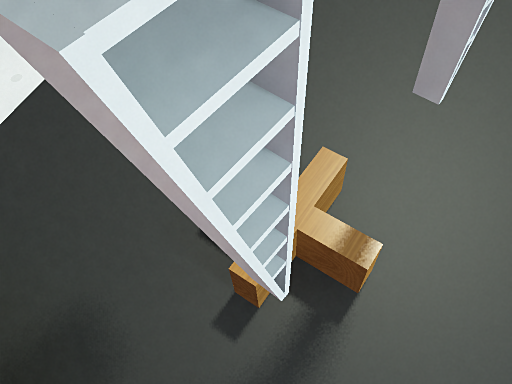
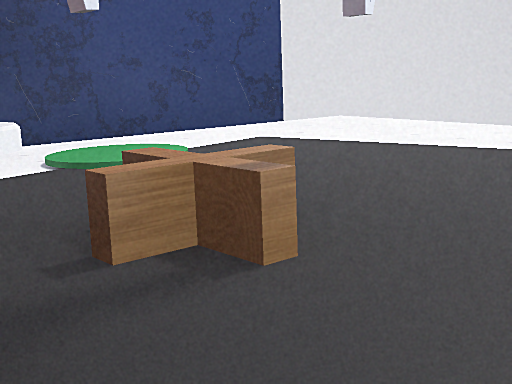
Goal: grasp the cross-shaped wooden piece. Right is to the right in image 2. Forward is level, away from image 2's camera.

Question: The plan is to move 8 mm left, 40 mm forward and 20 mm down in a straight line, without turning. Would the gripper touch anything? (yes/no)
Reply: no
